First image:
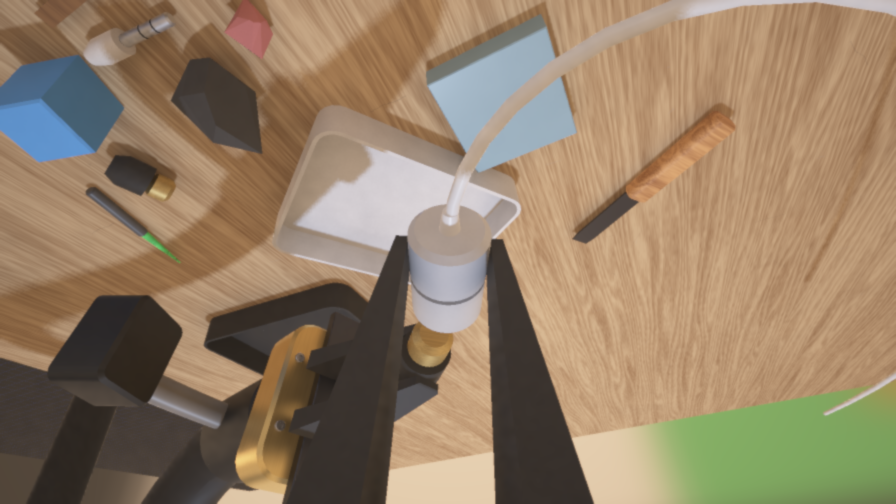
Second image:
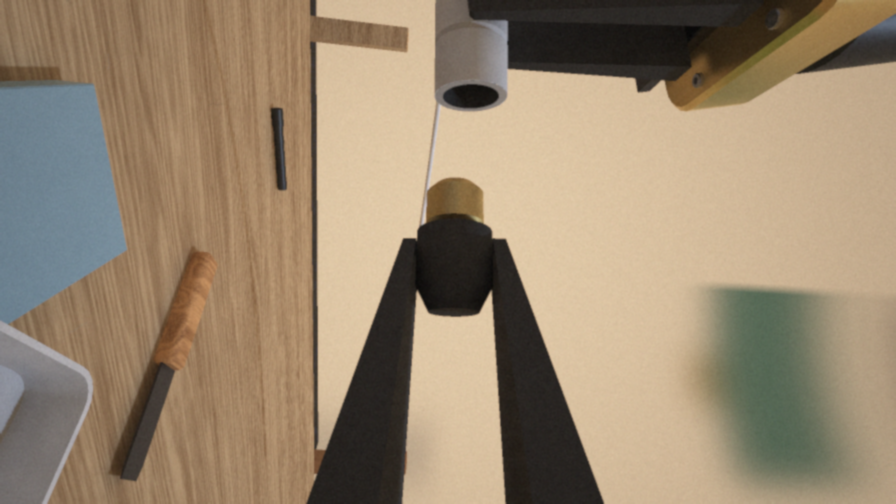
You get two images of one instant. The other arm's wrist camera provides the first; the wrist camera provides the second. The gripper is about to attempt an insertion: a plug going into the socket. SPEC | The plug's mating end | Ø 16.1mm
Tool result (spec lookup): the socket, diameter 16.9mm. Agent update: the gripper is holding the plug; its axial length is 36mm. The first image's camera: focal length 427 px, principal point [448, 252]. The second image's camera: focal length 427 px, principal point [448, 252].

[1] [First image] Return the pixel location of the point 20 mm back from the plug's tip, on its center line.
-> [423, 356]

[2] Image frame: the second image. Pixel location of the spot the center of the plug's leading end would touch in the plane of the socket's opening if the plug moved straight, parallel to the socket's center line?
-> [455, 90]

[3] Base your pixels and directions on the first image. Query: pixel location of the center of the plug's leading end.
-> [434, 333]

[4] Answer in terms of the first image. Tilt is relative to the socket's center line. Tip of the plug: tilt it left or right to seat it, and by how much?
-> Left by 13°

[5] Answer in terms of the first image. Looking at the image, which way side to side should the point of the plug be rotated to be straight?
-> Left

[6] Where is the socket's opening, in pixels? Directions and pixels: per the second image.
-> [470, 97]

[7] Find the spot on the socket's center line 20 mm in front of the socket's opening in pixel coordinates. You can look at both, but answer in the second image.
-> [470, 162]

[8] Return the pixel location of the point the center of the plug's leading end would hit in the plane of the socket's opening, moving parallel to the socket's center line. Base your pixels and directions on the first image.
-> [434, 289]

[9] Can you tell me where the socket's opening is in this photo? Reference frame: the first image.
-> [446, 302]

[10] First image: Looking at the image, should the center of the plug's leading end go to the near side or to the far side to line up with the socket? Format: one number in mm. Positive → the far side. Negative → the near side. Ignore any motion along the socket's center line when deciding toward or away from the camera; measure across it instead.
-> -5

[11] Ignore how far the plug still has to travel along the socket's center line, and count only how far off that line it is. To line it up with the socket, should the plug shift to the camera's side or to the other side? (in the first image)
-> the camera's side

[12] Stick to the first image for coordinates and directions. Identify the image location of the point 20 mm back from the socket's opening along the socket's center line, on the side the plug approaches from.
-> [445, 334]

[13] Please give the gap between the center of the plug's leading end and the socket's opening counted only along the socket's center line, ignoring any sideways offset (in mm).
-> 28 mm

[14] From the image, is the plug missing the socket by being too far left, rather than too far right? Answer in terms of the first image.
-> Yes

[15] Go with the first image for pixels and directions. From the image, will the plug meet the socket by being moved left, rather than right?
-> No

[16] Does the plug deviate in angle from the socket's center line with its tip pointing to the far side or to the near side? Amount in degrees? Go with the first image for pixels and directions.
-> Near side, 1°

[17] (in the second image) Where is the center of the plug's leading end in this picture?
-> [455, 186]

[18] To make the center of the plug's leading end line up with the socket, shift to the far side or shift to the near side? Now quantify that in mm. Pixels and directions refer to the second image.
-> Far side, 4 mm
